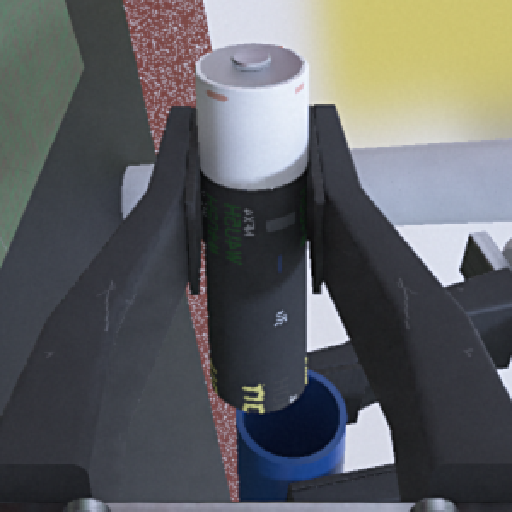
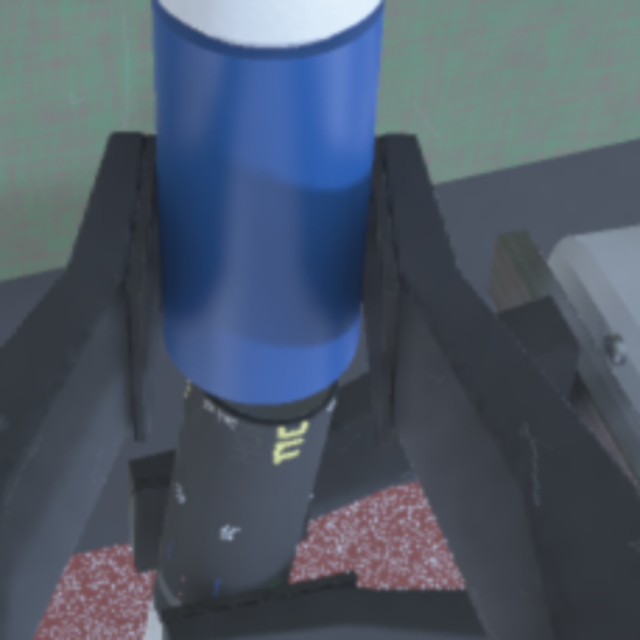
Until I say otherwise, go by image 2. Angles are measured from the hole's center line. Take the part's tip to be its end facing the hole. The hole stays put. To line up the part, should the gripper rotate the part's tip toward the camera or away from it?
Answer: Rotate the tip 1.8° toward the camera.

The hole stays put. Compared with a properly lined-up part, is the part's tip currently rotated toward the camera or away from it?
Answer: The tip is rotated 1.8° away from the camera.

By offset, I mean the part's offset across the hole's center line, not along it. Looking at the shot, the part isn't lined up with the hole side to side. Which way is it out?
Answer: Right

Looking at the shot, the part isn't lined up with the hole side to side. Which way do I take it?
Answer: Left

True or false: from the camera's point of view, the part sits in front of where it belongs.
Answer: False

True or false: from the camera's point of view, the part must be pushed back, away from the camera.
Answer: False

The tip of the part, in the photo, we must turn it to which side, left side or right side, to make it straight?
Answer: left

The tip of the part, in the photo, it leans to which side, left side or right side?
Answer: right
